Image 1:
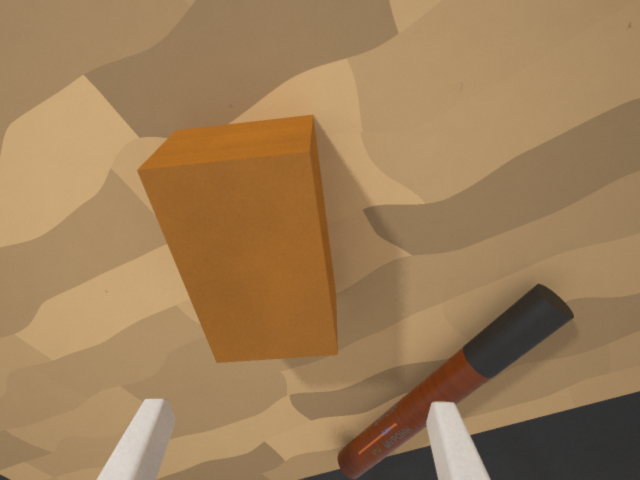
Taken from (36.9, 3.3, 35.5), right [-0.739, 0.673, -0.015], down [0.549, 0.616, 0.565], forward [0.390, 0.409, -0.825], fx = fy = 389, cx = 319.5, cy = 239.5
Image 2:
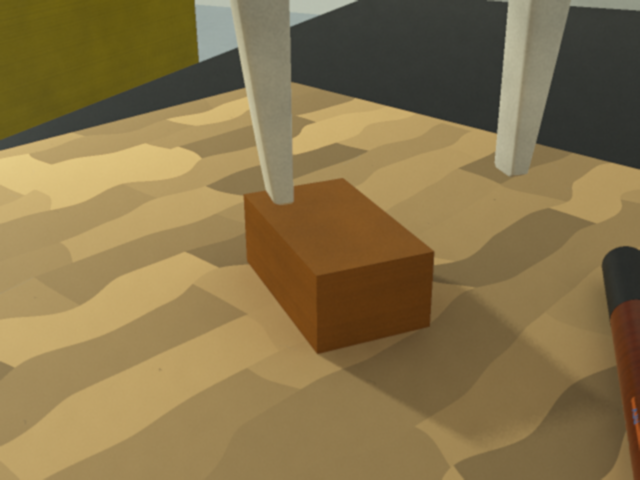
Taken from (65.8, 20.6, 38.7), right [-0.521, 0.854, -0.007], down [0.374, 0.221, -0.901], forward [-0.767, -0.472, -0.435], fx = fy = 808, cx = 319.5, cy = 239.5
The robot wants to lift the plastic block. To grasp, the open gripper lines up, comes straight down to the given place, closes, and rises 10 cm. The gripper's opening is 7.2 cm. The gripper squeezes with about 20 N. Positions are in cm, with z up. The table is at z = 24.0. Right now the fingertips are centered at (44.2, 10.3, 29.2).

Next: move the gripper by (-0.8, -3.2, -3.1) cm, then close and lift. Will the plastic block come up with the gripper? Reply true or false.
true

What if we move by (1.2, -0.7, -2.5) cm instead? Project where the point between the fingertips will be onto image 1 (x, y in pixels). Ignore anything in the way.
(263, 348)

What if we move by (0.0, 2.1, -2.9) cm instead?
(345, 363)
